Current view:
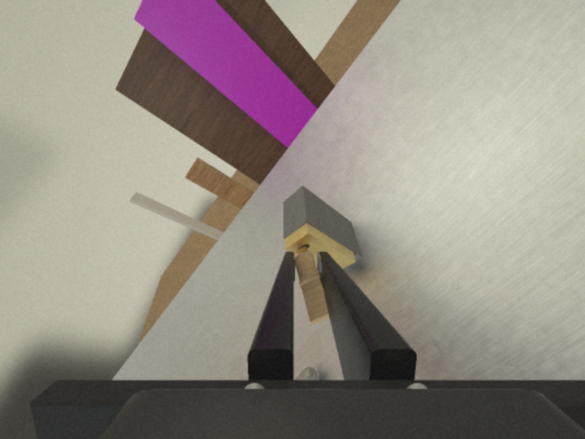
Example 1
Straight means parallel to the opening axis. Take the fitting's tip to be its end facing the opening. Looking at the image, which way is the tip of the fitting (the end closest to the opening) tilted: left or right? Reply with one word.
left
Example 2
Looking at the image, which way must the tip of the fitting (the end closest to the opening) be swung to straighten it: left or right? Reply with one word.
right
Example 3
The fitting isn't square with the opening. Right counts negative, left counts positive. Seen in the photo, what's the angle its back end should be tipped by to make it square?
9°
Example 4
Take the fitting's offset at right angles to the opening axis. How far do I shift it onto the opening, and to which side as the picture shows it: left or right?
2.3 mm to the right
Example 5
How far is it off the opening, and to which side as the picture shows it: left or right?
2.3 mm to the left
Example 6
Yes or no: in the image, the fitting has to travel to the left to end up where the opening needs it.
No
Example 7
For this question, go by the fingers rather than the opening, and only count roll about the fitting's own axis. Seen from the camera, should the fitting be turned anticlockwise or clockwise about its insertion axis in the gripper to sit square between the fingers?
Clockwise
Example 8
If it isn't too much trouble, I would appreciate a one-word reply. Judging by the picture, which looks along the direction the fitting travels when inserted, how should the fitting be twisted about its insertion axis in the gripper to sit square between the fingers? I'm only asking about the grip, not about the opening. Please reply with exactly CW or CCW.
CW
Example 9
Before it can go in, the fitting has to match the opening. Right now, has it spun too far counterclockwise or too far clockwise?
clockwise
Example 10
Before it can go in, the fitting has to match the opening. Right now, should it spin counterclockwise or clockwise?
counterclockwise
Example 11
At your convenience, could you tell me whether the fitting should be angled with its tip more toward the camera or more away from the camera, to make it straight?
Toward
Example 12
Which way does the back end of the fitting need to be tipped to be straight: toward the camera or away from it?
The back end needs to be tipped away from the camera.
